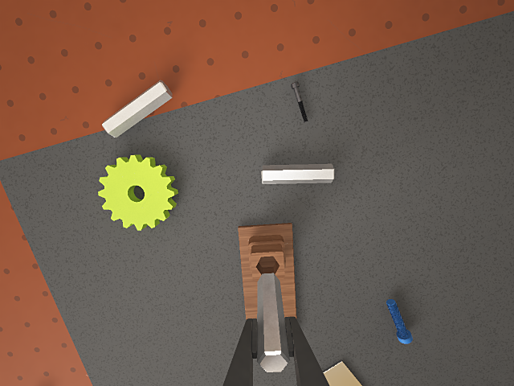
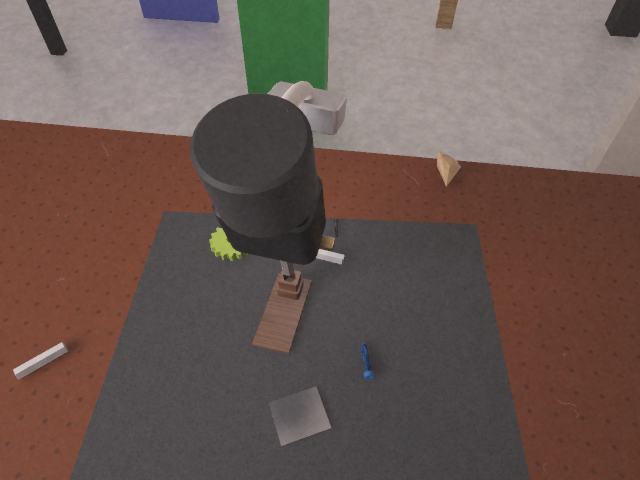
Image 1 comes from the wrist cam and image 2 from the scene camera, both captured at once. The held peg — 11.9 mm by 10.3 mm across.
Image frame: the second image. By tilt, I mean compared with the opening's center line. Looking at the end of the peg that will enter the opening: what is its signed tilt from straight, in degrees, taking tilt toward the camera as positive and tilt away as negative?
-9°

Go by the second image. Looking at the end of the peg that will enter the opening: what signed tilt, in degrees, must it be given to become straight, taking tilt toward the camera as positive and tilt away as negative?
9°

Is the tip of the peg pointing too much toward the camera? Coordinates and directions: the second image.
No

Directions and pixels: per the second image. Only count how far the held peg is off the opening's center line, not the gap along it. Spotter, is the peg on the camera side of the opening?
Yes

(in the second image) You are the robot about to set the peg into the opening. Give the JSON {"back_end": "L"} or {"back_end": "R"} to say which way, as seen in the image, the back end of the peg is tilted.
{"back_end": "L"}
